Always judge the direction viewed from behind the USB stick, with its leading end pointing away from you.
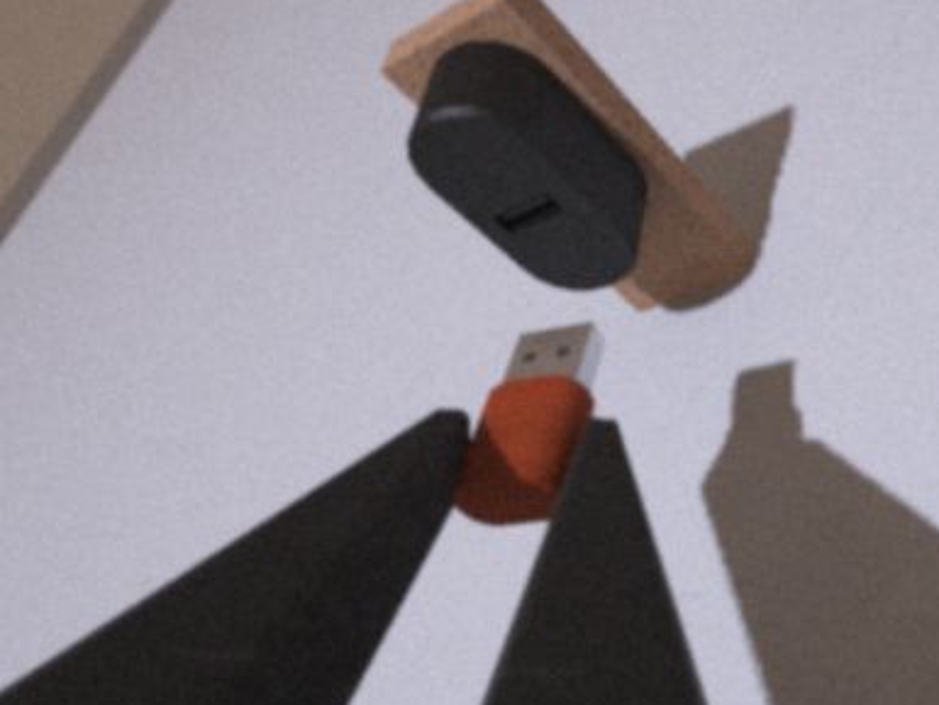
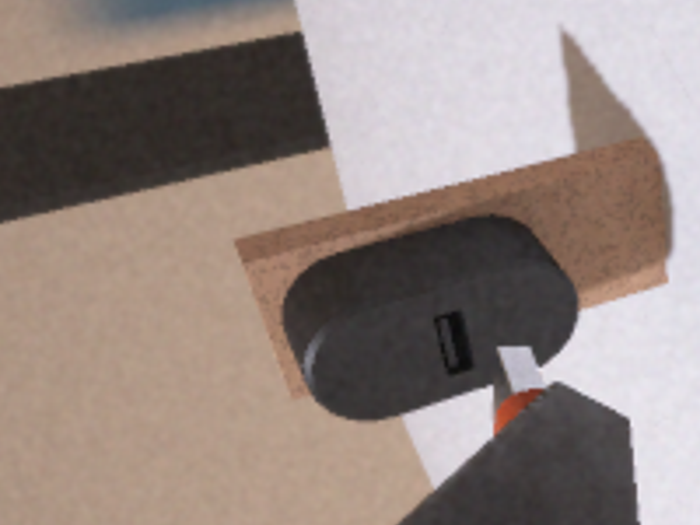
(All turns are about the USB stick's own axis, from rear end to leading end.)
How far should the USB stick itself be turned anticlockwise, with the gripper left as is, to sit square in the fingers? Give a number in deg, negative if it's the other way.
-22.4

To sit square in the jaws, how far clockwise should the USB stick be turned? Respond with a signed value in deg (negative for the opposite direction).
22.4
